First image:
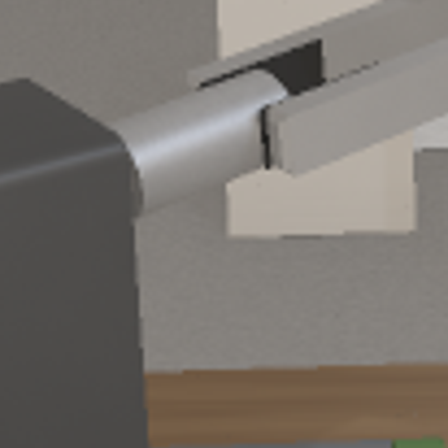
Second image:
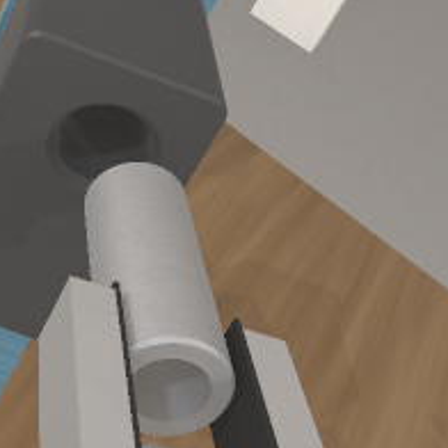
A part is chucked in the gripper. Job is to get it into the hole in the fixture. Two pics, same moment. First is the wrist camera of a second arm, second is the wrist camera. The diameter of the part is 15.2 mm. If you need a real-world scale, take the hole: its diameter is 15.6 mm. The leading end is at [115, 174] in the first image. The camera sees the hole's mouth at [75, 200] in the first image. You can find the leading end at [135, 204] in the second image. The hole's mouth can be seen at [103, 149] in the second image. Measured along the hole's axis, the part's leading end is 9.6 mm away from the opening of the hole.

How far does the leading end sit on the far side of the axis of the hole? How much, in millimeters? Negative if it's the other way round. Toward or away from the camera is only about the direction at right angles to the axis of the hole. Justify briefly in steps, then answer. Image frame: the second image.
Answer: The second image: leading end at [135, 204], hole at [103, 149]
The first image: leading end at [115, 174], hole at [75, 200]
Let g be the gap along the axis, d the offset away from the second image's camera, and s the offset to the right in the second image
s ≈ 4.7 mm
In the second image it looks 7.6 mm out along the axis: 0.63 g + 0.77 d - 0.02 s = 7.6
In the first image it looks 7.0 mm out along the axis: 0.92 g - 0.29 d - 0.26 s = 7.0
Solving: g = 9.6 mm, d = 2.1 mm
So: 2.1
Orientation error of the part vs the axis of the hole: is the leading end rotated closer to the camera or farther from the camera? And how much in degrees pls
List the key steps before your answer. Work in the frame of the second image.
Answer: Leading end at [135, 204]
30 mm back along its center line: [168, 390]
If it were straight, that would be at [142, 397]
The difference has a component of 6.8 px closer to the camera
At about 6.17 px/mm, that's 6.8 / 6.17 = 1.1 mm
Its back end leans asin(1.1 / 30) = 2° that way, so its leading end points farther from the camera
So: 2° farther
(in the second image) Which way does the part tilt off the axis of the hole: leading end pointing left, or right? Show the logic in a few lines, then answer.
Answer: Leading end at [135, 204]
30 mm back along its center line: [168, 390]
If it were straight, that would be at [142, 397]
The difference has a component of 26.4 px right
At about 8.91 px/mm, that's 26.4 / 8.91 = 3.0 mm
Its back end leans asin(3.0 / 30) = 6° that way, so its leading end points left
So: left
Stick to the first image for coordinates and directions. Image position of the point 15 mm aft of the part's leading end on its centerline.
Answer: [195, 143]
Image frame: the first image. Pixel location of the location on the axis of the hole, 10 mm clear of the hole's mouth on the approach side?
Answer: [134, 184]
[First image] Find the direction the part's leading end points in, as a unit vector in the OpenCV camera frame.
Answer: [-0.80, 0.30, -0.52]
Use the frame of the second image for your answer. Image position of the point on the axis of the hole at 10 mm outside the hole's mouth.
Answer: [102, 194]
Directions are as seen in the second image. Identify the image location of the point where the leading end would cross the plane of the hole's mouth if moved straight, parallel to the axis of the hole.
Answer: [133, 160]
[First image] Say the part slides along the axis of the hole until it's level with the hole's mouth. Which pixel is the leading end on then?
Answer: [59, 189]
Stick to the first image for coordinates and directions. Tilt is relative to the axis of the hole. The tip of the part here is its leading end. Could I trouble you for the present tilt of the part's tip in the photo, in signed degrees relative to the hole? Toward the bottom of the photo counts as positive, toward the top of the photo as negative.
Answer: +6°
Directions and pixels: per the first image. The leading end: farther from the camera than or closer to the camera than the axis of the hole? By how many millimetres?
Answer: 4.7 mm farther
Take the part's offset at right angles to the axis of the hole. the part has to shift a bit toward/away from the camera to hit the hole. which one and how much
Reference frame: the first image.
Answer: toward, 4.7 mm
